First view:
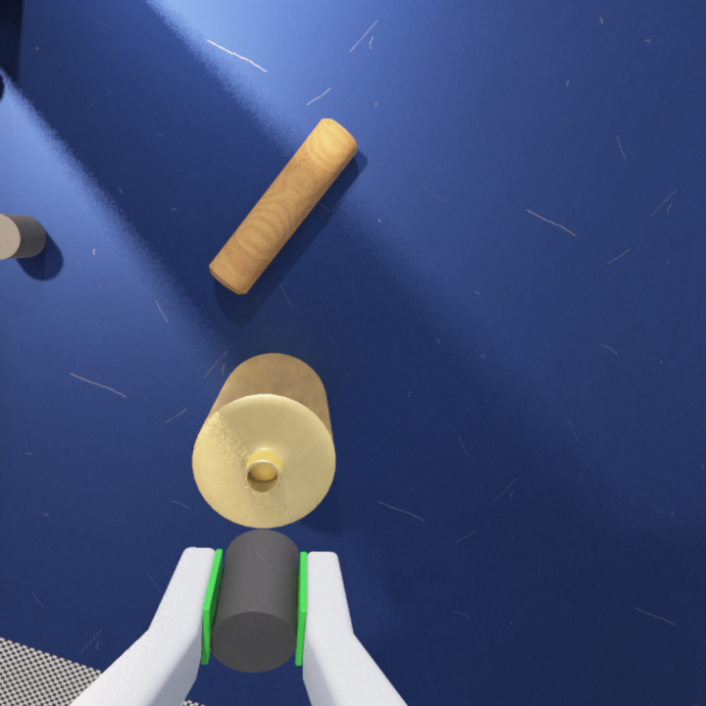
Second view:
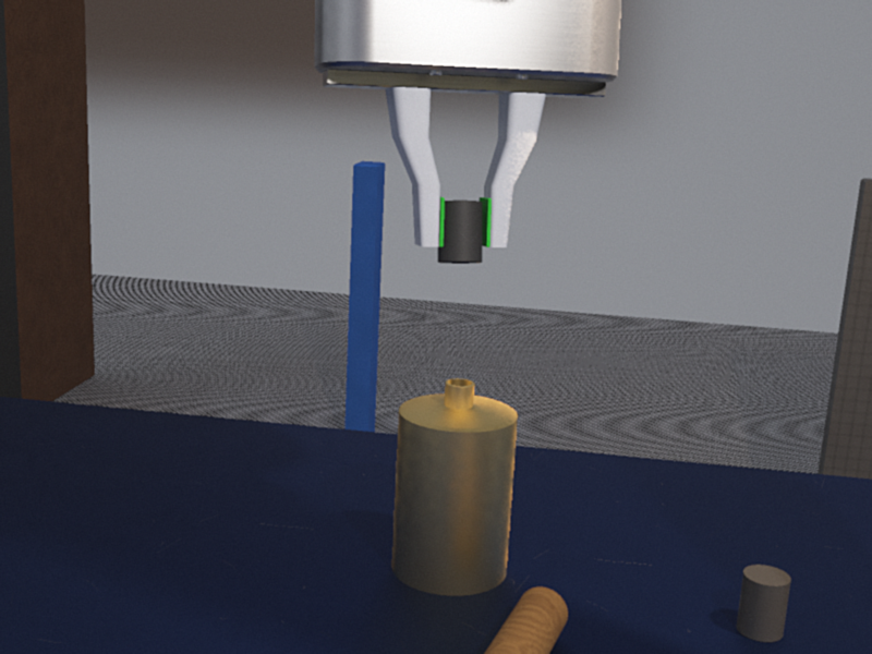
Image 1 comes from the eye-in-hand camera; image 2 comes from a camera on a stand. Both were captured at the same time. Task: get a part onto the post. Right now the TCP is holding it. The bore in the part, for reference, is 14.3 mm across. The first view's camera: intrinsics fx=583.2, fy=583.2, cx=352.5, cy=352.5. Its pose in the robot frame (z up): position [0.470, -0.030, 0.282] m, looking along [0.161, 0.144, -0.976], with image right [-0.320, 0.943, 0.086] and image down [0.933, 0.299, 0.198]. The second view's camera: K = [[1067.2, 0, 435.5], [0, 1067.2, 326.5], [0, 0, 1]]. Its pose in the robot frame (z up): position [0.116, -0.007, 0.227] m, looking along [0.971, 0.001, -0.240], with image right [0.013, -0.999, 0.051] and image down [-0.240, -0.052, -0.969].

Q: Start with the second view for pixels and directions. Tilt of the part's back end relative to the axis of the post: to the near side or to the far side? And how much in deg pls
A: Far side, 13 deg

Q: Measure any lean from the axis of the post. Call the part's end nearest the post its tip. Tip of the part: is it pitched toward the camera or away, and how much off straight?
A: Toward, 13°

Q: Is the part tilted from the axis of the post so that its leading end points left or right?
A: Right

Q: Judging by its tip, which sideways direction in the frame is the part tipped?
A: Right

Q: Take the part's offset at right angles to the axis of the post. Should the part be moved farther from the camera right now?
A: Yes

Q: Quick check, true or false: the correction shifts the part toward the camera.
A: False
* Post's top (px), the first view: (262, 477)
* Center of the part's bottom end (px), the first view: (262, 557)
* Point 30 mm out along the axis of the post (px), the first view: (255, 520)
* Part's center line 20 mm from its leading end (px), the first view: (255, 624)
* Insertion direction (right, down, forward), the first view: [-0.09, -0.20, 0.98]
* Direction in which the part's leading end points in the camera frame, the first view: [-0.06, -0.42, 0.91]
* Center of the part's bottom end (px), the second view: (460, 262)
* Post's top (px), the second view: (459, 382)
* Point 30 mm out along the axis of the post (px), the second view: (463, 313)
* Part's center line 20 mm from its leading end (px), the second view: (460, 213)
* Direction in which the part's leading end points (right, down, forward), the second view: [0.00, 1.00, 0.02]
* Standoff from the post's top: 52 mm
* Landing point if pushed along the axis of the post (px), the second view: (453, 383)
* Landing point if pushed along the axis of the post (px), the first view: (272, 473)

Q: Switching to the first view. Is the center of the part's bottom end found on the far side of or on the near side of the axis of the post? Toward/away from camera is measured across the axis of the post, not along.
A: Near side

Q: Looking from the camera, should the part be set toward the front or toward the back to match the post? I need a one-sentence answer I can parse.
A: It should be set toward the back.

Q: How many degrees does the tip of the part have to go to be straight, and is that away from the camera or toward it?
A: 13°, away from the camera

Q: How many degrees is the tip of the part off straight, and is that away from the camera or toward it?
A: 13°, toward the camera
